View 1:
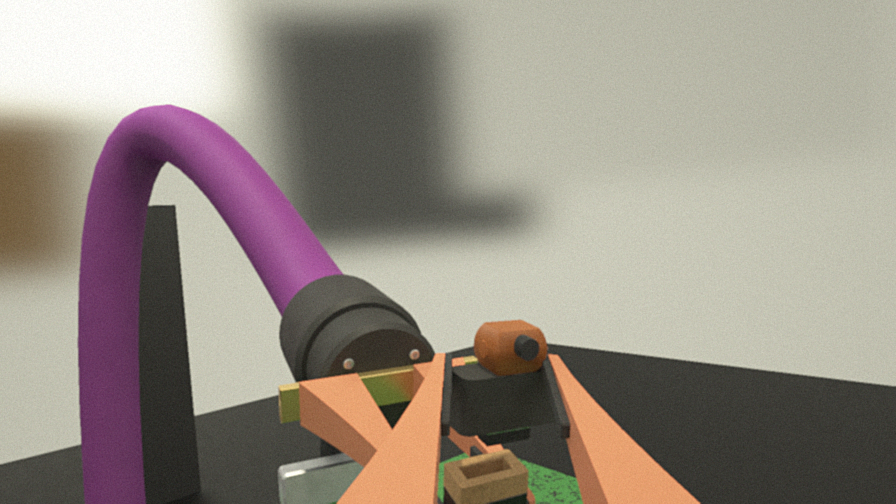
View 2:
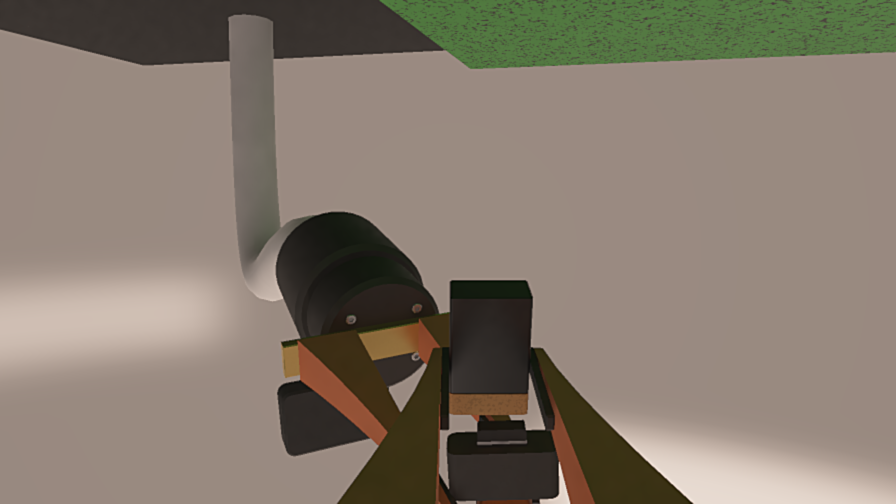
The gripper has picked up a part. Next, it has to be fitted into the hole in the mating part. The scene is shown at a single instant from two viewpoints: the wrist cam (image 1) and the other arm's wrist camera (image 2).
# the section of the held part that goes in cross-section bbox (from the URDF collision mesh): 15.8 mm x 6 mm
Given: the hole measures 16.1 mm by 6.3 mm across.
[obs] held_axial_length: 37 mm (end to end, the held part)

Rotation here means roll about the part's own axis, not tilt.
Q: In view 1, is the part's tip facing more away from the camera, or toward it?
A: Away
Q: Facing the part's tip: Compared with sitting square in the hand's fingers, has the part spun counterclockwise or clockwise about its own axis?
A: Clockwise
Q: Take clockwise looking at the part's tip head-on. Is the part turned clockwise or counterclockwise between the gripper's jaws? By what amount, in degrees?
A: Clockwise, 27°
